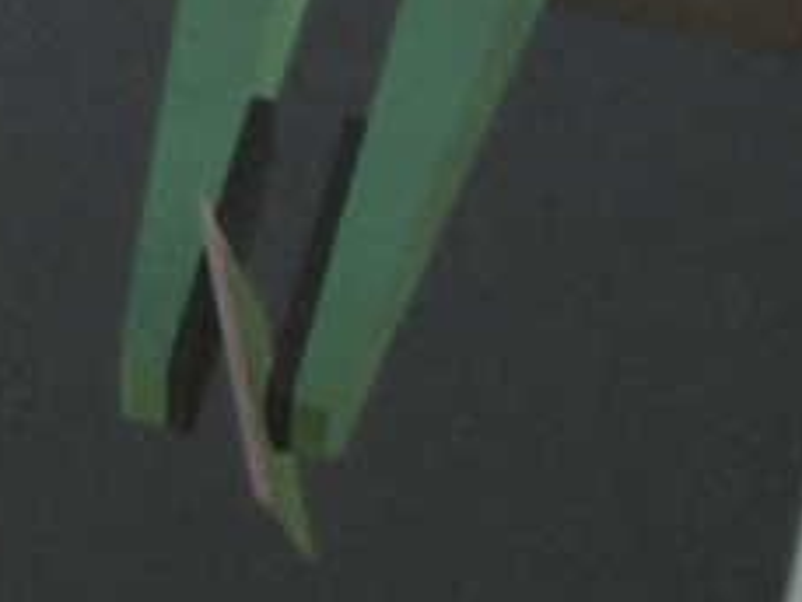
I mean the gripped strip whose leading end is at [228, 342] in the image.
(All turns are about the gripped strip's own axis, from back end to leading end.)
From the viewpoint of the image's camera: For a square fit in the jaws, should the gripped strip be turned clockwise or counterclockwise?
clockwise

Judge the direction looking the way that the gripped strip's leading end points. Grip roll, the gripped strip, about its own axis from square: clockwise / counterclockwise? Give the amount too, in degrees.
24° clockwise
